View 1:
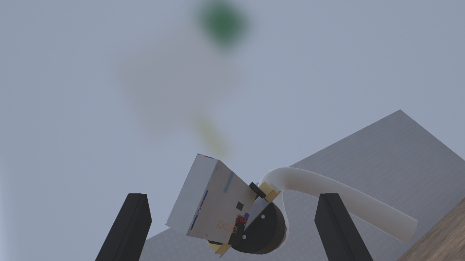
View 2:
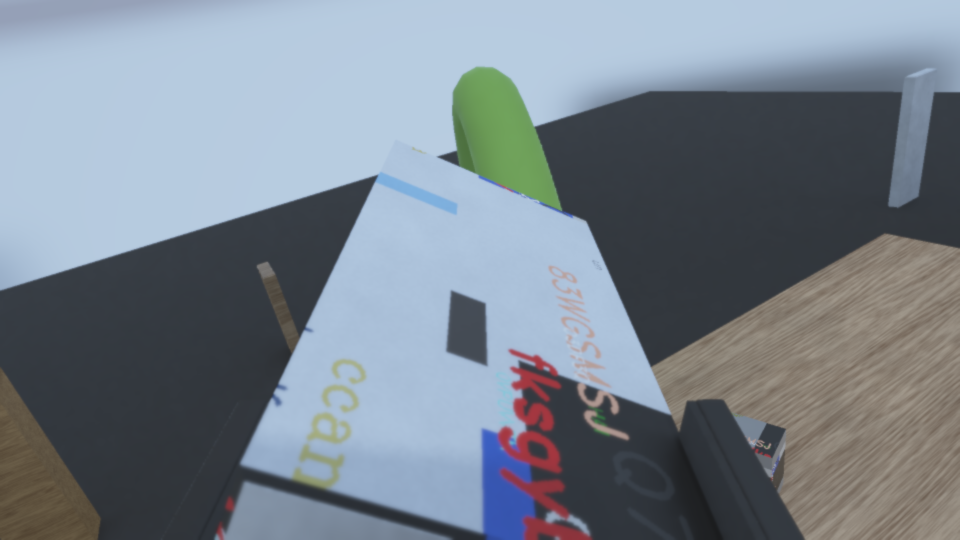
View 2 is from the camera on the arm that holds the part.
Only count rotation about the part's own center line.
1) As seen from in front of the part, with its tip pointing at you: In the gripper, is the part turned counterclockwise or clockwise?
counterclockwise
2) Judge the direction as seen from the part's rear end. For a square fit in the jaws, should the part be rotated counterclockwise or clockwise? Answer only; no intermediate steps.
counterclockwise
